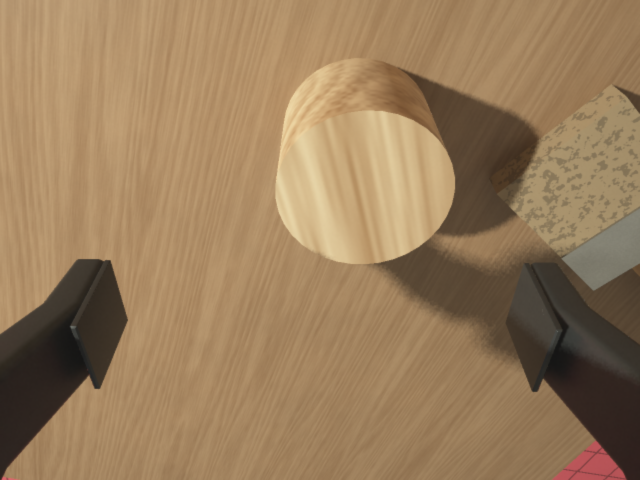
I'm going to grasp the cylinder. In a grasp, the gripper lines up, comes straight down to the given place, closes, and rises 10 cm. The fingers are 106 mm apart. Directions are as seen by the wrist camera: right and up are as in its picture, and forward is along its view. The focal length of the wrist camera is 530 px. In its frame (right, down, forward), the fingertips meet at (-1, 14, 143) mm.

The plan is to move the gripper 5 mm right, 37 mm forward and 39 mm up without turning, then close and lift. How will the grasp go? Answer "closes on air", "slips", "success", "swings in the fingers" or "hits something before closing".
success

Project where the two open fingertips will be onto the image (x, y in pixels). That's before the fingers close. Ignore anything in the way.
(176, 164) and (488, 167)
